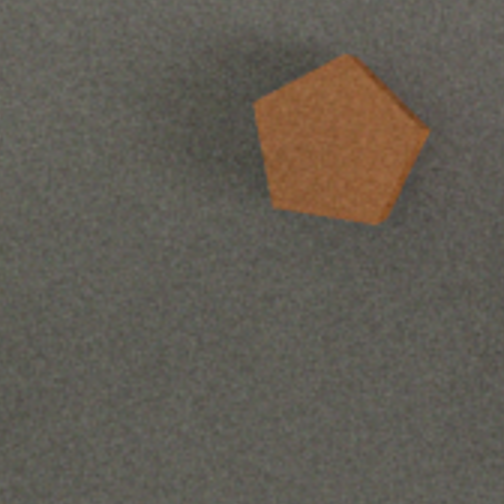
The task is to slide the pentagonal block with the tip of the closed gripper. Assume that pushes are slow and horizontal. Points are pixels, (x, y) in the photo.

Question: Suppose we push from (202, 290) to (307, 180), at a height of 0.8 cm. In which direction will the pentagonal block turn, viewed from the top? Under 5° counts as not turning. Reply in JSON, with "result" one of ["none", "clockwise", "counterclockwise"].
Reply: {"result": "none"}
